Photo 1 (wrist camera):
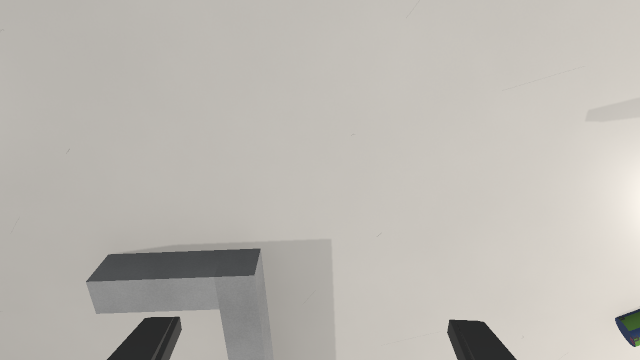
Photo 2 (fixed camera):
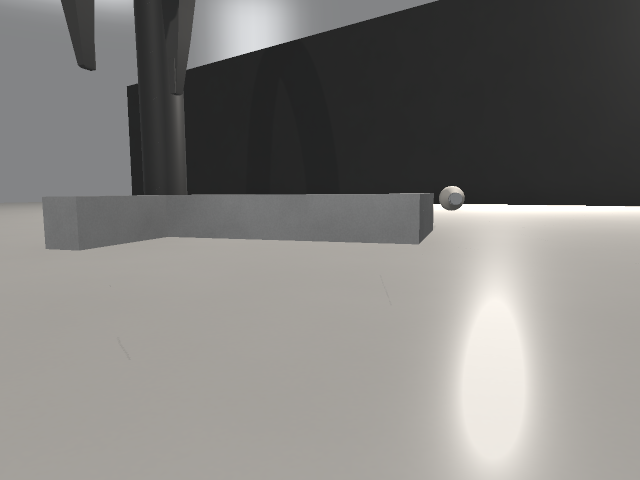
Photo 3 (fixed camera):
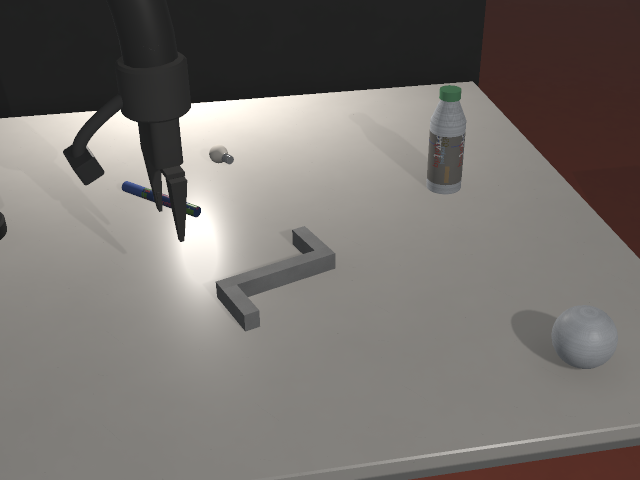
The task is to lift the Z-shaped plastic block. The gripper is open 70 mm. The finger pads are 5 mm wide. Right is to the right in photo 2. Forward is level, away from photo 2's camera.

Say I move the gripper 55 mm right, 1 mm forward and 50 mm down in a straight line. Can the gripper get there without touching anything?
Yes
